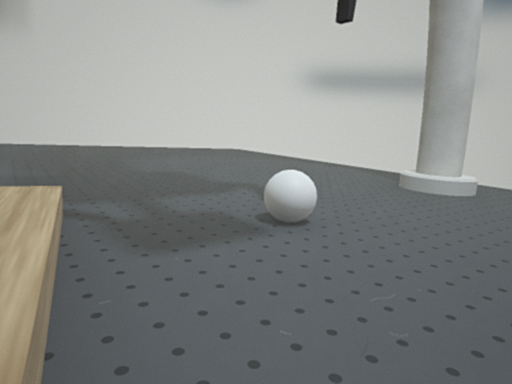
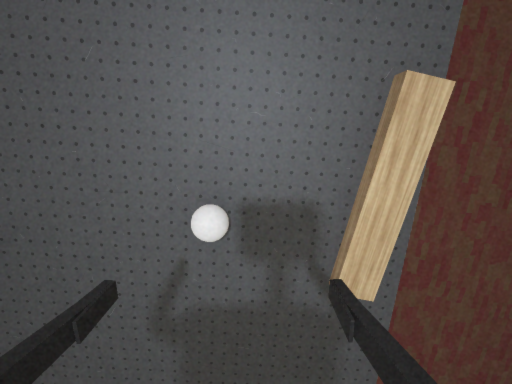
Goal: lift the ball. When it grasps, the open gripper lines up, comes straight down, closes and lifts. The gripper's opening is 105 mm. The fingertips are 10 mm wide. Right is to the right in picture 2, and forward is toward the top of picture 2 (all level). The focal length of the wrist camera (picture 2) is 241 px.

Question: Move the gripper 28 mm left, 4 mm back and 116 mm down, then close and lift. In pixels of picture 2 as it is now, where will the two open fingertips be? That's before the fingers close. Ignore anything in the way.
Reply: (155, 217) and (264, 217)

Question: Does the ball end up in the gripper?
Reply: Yes.

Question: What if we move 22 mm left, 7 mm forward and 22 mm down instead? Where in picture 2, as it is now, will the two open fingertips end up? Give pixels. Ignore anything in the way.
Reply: (99, 255) and (281, 254)

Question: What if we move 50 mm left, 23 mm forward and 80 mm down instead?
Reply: (107, 200) and (238, 200)

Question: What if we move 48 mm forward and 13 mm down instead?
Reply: (119, 189) and (327, 188)

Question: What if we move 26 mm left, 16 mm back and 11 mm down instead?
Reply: (85, 300) and (274, 299)

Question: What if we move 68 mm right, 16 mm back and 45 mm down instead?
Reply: (254, 268) and (404, 268)

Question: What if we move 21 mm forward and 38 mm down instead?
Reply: (146, 221) and (313, 220)

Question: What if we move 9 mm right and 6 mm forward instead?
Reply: (134, 277) and (348, 276)

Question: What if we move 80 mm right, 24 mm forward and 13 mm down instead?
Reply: (276, 233) and (475, 232)
